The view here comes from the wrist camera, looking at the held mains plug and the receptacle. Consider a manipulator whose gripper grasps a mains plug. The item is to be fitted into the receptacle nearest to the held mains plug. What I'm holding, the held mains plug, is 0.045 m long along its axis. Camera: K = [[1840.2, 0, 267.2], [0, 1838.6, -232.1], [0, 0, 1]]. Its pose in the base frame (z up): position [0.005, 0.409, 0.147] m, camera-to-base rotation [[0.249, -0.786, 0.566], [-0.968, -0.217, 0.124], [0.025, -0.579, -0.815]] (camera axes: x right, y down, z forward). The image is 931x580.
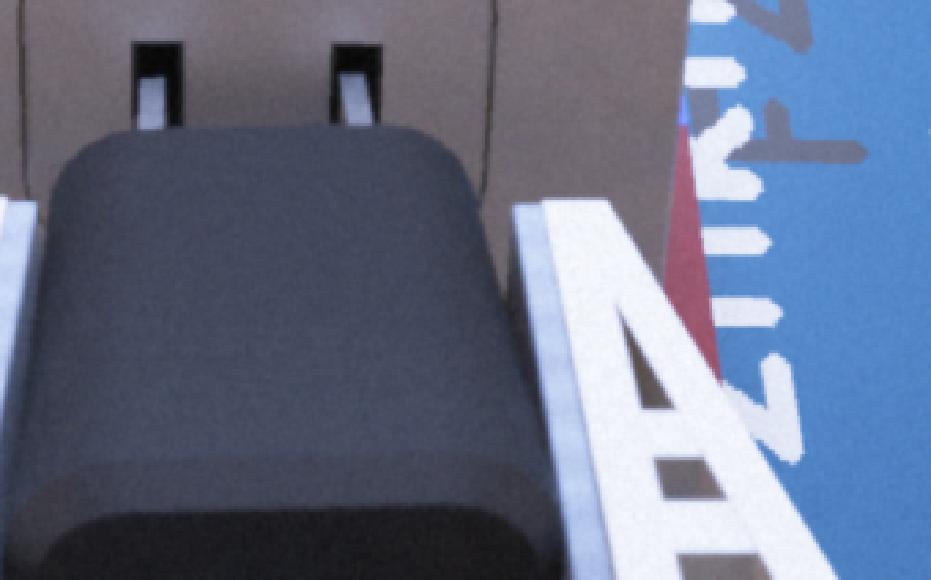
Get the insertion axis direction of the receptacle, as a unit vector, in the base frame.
[0.78, 0.20, -0.59]
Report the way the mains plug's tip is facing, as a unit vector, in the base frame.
[0.77, 0.23, -0.59]
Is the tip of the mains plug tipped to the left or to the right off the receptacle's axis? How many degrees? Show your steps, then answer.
Tip at [252, 117]
30 mm back along its center line: [272, 421]
If it were straight, that would be at [257, 422]
The difference has a component of 14.4 px to the right
At about 20.39 px/mm, that's 14.4 / 20.39 = 0.7 mm
Its rear end leans asin(0.7 / 30) = 1° that way, so its tip points to the left
Answer: Left, 1°
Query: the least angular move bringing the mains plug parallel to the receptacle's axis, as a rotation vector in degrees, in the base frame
[-1, 0, -1]
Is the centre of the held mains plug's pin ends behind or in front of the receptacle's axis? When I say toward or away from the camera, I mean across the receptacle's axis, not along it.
Behind
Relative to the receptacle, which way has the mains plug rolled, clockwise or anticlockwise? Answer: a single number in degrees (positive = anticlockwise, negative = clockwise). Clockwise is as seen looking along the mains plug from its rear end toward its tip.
+1
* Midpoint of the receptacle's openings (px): [257, 99]
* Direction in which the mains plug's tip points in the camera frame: [-0.04, -0.32, 0.95]
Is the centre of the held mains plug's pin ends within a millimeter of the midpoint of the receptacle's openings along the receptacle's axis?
Yes
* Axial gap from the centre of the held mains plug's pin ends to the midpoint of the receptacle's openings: 0.3 mm
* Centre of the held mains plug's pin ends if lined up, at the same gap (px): [257, 101]
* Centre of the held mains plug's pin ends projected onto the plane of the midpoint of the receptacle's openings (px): [252, 115]
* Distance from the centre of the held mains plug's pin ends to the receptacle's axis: 1.2 mm
